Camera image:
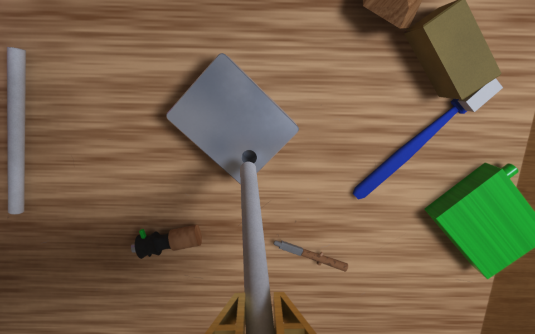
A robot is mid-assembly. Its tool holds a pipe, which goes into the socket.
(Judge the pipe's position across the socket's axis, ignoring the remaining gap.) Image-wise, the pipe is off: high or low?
Low

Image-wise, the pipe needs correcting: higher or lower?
Higher

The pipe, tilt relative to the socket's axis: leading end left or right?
left

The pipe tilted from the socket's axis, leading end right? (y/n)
no

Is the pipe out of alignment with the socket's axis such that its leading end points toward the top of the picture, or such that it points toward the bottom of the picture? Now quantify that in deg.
17° up

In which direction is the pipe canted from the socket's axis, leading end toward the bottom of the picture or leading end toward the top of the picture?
up
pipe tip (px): [248, 168]
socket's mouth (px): [249, 157]
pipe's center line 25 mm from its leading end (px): [249, 194]
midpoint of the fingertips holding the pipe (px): [259, 302]
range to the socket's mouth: 19.6 cm
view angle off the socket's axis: 14°
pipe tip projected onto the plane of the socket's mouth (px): [249, 162]
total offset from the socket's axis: 3 mm
